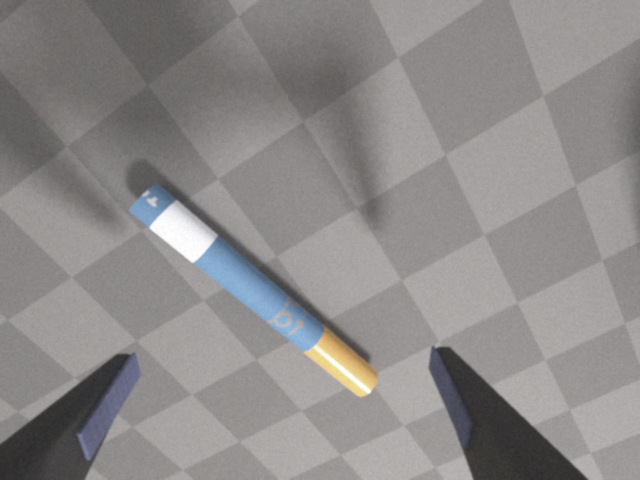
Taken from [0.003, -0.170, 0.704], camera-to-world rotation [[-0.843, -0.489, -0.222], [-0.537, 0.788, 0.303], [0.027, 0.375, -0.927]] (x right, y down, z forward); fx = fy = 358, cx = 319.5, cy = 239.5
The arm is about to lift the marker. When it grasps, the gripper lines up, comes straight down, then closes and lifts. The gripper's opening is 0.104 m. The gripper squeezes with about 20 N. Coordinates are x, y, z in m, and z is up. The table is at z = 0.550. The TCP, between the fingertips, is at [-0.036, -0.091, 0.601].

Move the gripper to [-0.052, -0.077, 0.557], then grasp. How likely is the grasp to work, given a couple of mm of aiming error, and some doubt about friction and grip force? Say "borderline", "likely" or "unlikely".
borderline
